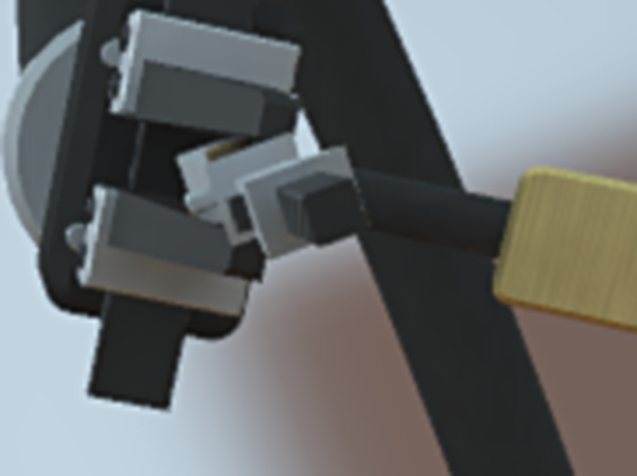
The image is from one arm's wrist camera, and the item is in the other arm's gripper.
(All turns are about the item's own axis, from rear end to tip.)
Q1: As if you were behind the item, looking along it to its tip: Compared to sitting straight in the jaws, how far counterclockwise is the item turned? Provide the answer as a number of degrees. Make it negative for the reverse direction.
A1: -32
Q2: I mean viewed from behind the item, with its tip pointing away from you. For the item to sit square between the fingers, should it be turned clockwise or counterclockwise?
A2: Counterclockwise
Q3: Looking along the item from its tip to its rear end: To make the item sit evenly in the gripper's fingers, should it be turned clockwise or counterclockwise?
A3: Clockwise
